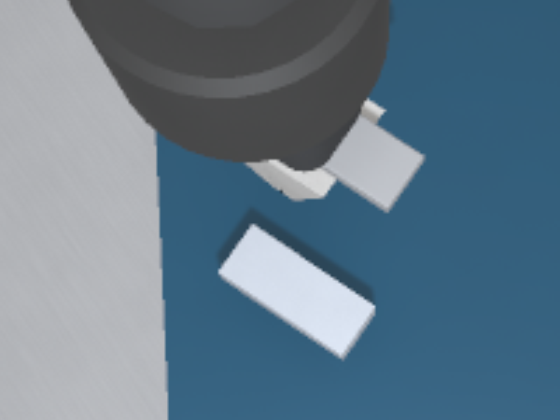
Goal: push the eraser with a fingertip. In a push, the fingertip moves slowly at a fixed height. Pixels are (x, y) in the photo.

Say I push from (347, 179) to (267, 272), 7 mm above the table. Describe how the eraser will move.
It slides, and turns counterclockwise by about 30° (seen from above).
